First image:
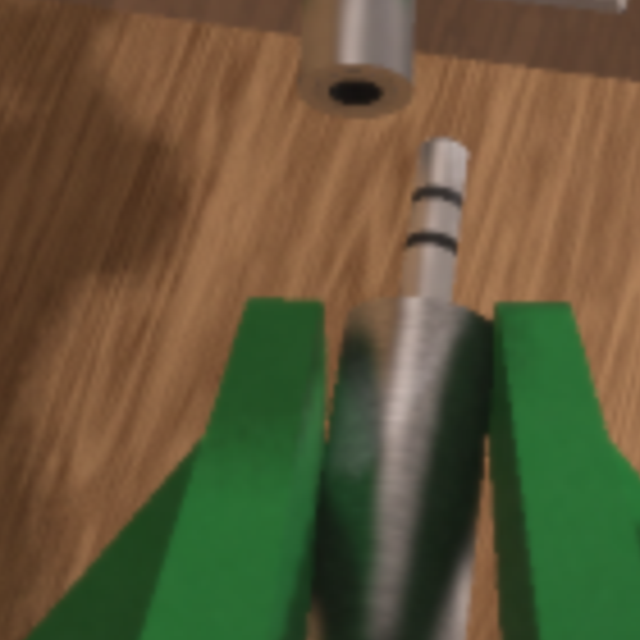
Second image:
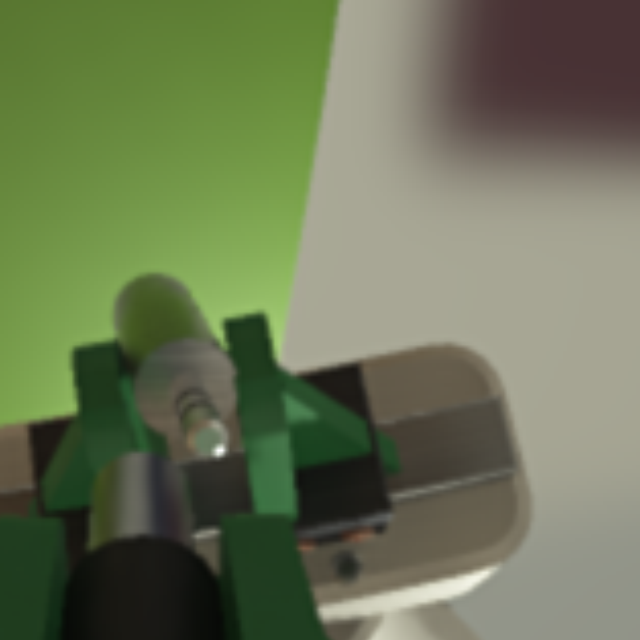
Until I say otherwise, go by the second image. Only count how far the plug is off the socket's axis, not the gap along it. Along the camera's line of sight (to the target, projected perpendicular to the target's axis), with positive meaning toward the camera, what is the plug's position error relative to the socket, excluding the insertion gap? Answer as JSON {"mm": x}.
{"mm": 3.2}

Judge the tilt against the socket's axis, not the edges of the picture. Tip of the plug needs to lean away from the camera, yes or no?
Yes

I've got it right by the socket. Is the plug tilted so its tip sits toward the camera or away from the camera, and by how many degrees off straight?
Tip toward the camera, 5.2°

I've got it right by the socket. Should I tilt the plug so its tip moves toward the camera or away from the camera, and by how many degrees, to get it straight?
Tip away from the camera, 5.2°

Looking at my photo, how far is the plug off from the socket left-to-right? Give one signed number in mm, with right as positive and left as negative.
+5.9 mm

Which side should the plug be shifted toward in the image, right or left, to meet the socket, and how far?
Left, 5.9 mm

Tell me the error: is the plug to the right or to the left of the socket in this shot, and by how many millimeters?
To the right, 5.9 millimeters

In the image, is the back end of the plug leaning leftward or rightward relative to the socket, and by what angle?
Leftward, 5.6°
